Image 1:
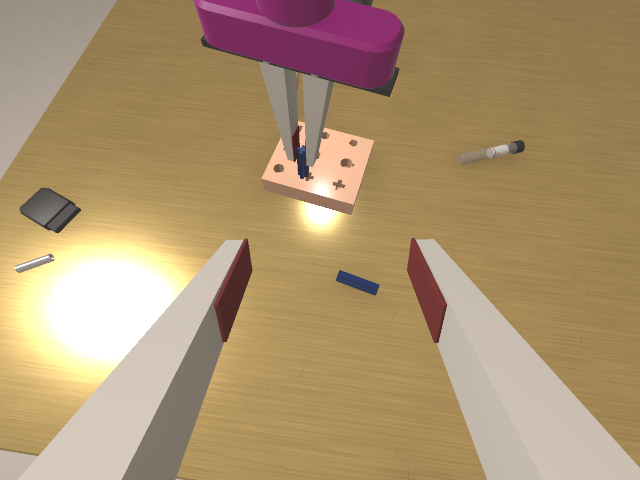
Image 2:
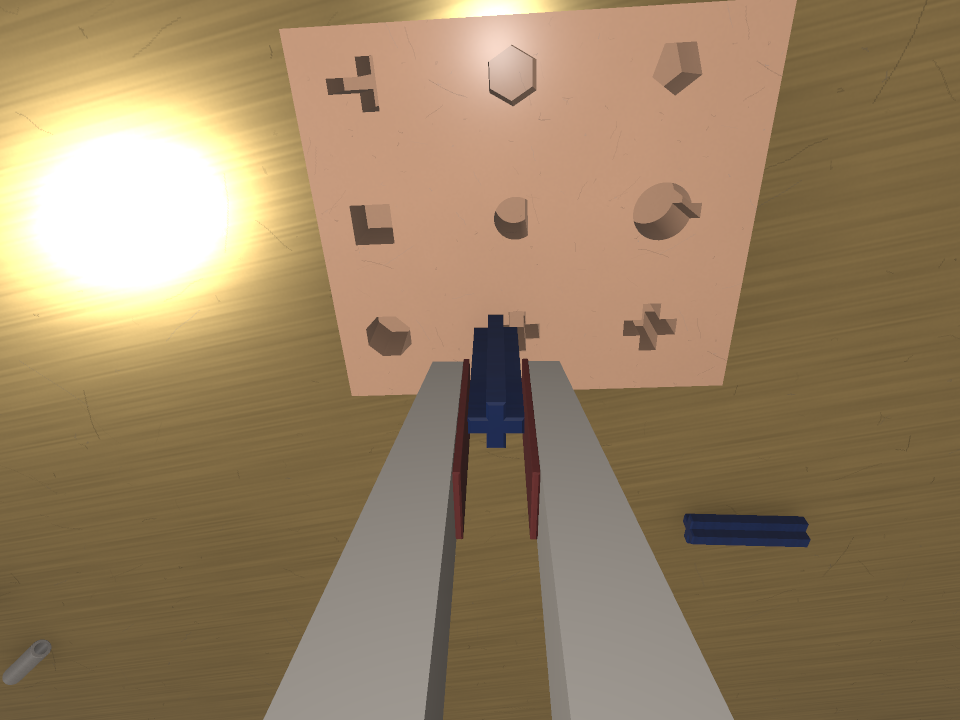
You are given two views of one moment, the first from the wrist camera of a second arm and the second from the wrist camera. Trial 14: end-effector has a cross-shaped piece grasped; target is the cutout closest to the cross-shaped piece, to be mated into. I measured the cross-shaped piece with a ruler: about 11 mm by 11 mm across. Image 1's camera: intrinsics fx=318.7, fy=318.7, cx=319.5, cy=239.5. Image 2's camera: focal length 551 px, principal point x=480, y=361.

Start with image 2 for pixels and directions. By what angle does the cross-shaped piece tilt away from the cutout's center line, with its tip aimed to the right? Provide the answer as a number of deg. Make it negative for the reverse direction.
0

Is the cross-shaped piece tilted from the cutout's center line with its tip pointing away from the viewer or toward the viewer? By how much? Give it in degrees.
0°

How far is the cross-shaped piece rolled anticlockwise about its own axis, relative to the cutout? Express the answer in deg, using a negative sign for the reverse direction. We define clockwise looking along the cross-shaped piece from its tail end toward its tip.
-2

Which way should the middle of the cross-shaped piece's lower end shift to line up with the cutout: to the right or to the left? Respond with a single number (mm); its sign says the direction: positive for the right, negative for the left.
5.7
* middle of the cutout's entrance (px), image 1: x=308, y=176
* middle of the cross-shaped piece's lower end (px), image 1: x=303, y=175
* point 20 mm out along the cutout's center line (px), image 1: x=308, y=164
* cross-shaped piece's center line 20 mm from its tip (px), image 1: x=302, y=163
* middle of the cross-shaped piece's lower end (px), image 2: x=495, y=333
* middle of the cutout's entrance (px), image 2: x=517, y=332
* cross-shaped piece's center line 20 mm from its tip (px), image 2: x=495, y=372
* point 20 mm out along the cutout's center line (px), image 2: x=520, y=371
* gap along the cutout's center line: 0.2 mm
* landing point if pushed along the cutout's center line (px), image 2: x=495, y=332
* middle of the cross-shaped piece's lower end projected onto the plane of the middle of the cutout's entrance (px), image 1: x=303, y=175

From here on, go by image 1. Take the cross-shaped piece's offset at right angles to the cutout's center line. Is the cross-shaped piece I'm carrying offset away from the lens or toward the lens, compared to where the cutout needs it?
It's offset away from the lens.
